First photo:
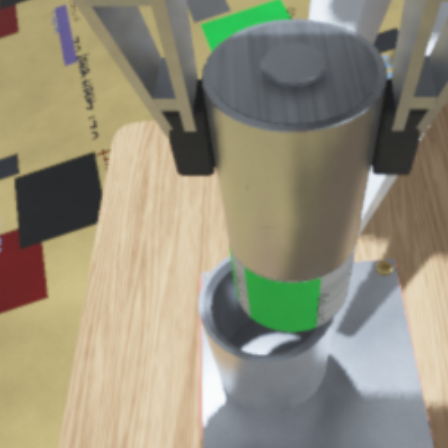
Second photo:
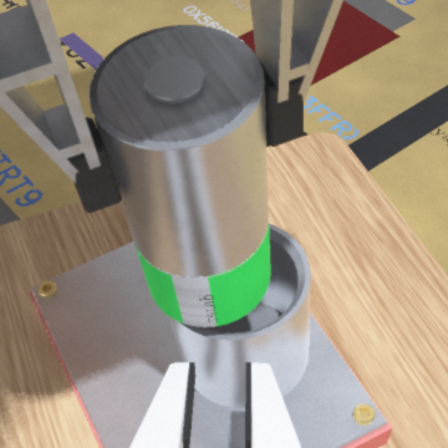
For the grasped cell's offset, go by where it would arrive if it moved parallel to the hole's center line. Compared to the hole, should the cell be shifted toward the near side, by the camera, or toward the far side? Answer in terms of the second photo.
Toward the far side, 3.1 mm.
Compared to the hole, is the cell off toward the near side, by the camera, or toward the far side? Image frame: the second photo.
Toward the near side, 3.1 mm.
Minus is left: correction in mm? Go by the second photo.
7.0 mm
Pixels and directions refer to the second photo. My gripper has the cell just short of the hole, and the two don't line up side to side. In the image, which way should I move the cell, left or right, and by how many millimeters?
Right, 7.0 mm
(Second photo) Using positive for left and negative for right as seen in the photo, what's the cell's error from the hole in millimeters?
+7.0 mm
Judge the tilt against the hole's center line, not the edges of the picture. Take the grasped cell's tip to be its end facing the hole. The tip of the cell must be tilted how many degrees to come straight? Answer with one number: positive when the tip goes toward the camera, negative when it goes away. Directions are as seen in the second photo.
+2°
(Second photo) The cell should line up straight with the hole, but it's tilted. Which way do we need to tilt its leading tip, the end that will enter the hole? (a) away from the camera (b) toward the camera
b
